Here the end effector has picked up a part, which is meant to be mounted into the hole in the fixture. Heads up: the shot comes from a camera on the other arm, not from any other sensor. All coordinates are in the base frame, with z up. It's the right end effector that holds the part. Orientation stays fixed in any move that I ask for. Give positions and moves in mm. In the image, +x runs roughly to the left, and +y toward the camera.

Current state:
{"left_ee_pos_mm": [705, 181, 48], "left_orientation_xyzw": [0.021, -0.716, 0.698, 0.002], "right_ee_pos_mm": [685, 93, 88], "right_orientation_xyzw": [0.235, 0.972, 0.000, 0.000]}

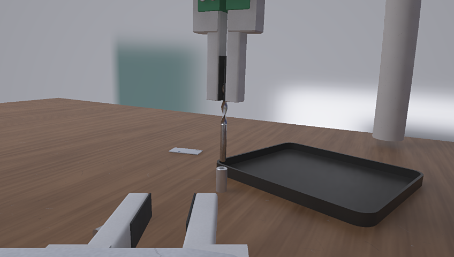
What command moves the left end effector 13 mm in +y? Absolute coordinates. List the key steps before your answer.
Now at [705, 181, 48]
Move by [0, 13, 0]
x: 705 + 0 = 705
y: 181 + 13 = 194
z: 48 + 0 = 48
So: [705, 194, 48]
